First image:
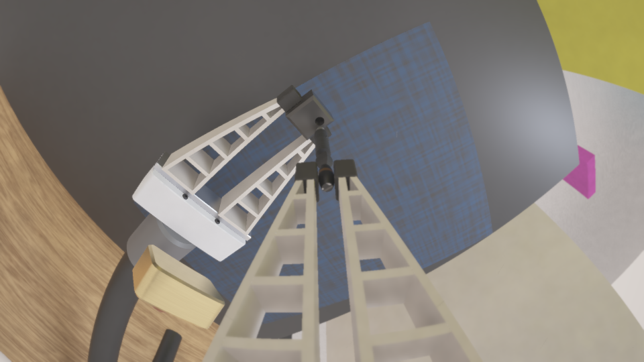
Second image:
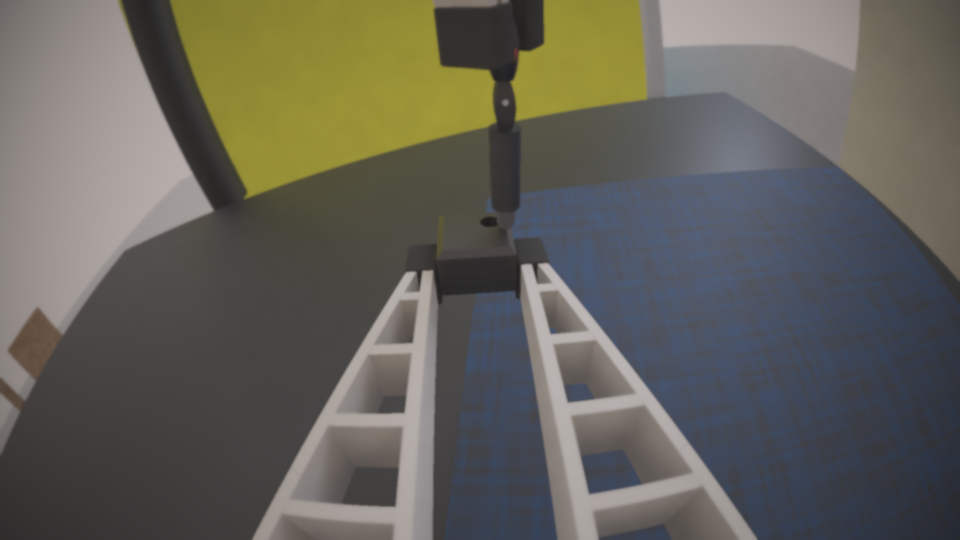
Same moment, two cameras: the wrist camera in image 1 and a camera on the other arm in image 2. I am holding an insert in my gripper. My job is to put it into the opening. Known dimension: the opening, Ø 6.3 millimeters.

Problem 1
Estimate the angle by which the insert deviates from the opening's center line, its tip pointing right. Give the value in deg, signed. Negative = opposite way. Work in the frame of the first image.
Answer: 4
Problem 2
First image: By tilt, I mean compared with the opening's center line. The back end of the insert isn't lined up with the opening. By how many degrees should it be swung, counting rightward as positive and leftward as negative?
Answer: +4°
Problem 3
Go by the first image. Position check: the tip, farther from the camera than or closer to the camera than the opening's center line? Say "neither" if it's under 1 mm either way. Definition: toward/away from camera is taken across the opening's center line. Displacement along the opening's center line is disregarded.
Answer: Farther
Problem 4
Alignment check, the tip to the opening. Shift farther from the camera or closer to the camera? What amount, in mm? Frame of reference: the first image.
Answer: Closer, 5.7 mm
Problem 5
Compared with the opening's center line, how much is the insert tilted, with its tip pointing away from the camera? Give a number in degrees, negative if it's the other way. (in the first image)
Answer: -1
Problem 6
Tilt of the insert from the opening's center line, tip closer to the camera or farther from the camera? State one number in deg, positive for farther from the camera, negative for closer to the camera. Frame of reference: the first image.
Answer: -1
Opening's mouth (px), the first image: [319, 121]
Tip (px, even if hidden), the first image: [320, 129]
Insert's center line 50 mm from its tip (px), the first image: [325, 172]
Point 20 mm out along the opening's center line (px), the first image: [323, 133]
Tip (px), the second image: [506, 225]
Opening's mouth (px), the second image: [489, 221]
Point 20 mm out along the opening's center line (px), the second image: [487, 164]
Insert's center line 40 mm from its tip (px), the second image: [504, 102]
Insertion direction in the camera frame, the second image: [0.04, 0.77, 0.64]
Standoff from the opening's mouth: 0.3 mm
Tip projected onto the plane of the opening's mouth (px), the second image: [506, 226]
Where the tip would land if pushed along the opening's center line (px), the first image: [320, 129]
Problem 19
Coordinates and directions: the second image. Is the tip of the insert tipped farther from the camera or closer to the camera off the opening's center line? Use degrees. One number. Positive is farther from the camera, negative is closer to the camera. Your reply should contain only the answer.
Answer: 4
